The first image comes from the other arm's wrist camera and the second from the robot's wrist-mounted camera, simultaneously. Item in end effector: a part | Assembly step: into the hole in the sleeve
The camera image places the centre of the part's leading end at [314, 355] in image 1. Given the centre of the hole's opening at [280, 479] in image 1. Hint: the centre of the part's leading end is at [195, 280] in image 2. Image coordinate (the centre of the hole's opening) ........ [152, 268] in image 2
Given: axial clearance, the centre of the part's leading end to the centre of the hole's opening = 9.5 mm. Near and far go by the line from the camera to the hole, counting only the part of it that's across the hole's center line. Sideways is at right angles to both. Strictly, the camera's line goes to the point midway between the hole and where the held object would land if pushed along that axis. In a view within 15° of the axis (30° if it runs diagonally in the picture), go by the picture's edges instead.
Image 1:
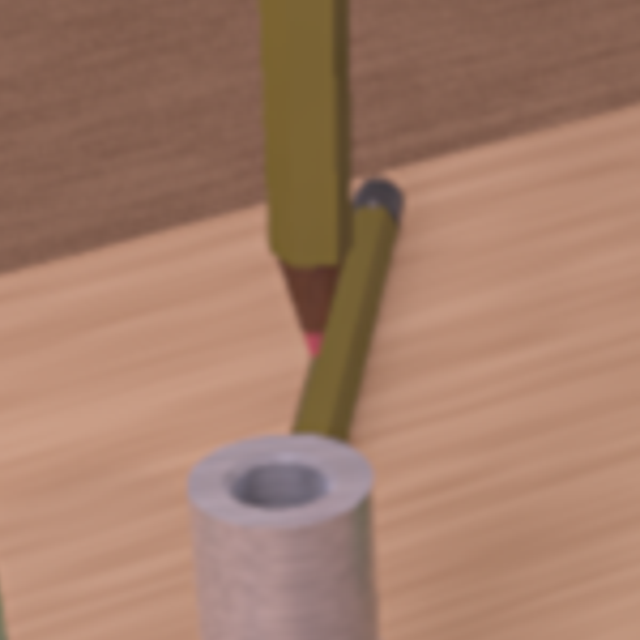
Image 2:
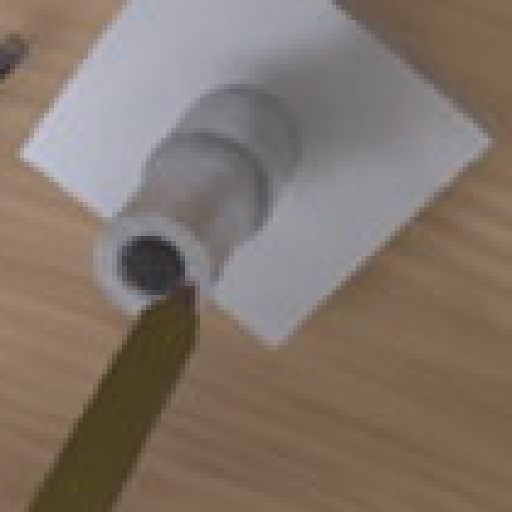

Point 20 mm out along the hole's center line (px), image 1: [269, 312]
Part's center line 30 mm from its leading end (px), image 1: [306, 95]
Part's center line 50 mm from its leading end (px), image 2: [81, 491]
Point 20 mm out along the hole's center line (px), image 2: [108, 333]
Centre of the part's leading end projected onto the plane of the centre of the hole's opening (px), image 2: [213, 251]
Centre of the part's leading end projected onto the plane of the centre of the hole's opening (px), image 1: [318, 431]
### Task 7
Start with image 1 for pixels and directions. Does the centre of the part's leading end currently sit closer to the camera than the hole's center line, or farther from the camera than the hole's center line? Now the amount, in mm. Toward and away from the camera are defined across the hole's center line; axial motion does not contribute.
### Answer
Farther, 10.1 mm
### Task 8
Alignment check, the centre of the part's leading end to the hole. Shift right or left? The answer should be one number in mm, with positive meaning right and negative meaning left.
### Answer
-4.5
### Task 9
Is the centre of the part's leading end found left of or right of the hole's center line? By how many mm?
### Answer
Right, 4.5 mm
